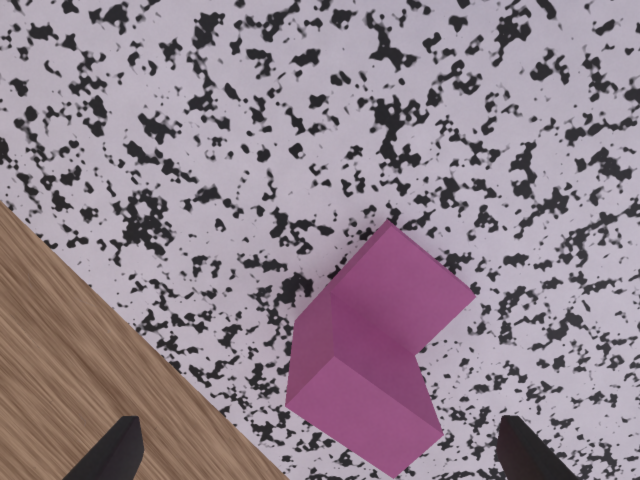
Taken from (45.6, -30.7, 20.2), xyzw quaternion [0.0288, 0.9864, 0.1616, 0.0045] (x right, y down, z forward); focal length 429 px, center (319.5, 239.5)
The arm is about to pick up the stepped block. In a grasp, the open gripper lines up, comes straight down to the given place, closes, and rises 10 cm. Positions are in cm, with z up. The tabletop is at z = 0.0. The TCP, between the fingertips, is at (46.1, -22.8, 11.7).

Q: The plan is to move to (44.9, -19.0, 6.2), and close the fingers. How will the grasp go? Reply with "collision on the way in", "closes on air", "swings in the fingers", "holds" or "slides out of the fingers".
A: holds
